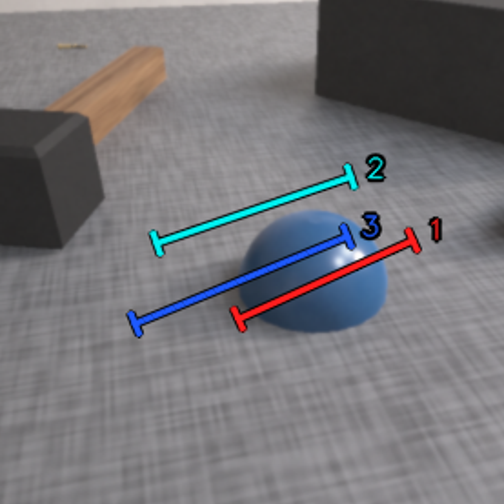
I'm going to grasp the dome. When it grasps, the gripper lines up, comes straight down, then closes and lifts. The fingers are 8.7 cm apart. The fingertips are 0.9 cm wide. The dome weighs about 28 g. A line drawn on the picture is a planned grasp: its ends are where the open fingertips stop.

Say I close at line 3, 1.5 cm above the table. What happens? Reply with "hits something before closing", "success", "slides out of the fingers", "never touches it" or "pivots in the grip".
hits something before closing
